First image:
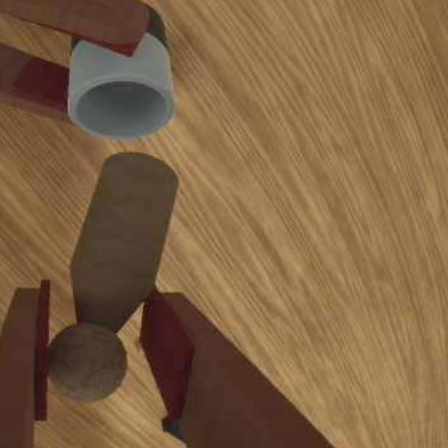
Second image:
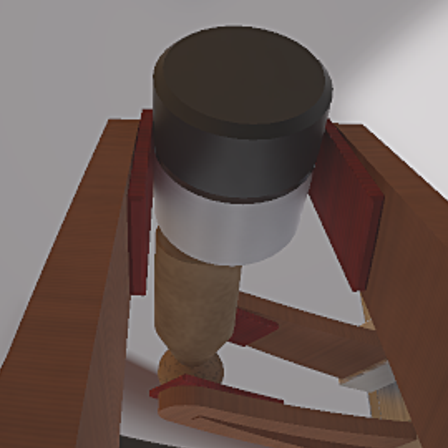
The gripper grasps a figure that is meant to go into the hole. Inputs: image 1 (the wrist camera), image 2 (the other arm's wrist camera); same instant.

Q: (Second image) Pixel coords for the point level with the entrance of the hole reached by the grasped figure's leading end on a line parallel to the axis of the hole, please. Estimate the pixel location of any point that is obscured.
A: (204, 184)
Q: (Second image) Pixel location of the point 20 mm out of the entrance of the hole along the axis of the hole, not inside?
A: (219, 271)
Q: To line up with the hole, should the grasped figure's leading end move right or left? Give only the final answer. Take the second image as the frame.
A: Right
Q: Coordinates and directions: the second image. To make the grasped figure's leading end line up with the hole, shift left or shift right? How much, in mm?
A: 4.3 mm right
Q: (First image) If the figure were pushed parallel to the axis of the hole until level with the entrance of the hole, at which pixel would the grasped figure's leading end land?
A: (138, 122)
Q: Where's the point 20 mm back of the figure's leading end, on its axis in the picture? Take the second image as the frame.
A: (195, 307)
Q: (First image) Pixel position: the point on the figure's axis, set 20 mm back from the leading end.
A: (117, 256)
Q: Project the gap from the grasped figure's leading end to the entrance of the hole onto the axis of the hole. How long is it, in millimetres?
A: 14.0 mm
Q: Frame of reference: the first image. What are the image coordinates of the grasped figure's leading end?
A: (141, 173)
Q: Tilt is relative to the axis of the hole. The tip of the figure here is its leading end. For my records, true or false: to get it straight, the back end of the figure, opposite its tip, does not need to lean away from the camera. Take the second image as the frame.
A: False
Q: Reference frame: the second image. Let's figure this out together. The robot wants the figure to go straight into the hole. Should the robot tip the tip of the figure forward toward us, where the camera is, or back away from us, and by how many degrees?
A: Forward toward us, 16 degrees.
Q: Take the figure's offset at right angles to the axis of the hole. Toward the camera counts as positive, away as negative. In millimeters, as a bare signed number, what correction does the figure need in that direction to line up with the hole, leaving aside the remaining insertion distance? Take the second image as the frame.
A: 4.3
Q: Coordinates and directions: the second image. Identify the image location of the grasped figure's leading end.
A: (200, 233)
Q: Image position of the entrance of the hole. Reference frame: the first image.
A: (121, 111)
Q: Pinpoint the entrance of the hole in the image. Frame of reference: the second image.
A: (227, 206)
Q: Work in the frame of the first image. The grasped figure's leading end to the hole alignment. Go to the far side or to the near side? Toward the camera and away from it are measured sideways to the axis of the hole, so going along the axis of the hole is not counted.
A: Near side
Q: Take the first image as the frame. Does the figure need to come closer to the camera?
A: Yes.
